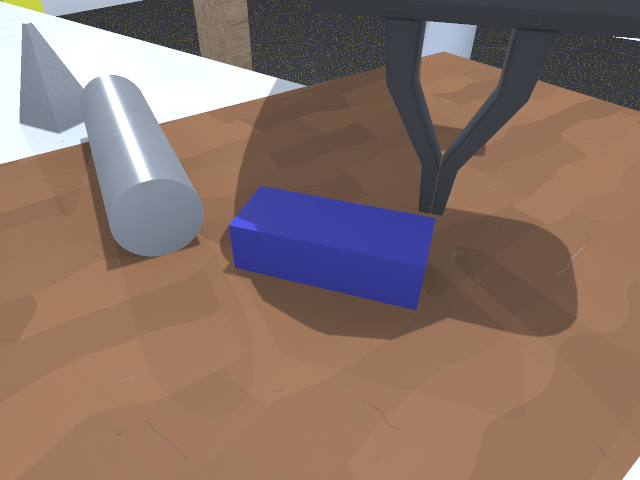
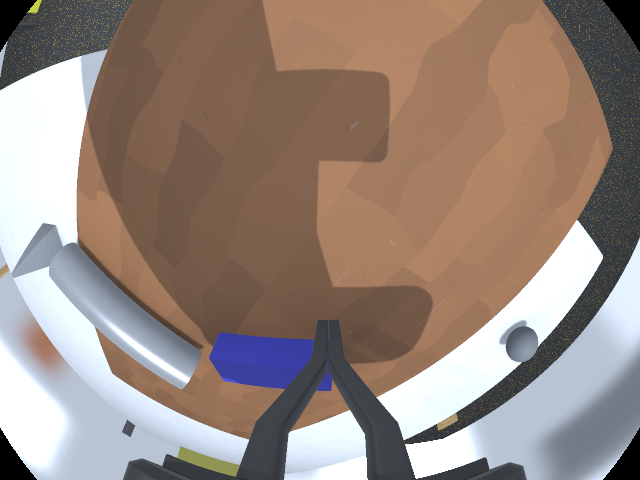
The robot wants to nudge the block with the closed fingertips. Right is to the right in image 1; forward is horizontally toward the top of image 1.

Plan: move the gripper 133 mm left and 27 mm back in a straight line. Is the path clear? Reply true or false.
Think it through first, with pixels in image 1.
Path of the gripper's tip: (432, 205) to (107, 241)
Height above the table: 12 mm to 12 mm
After 36 mm, a finger hits the block at (338, 200).
Answer: false
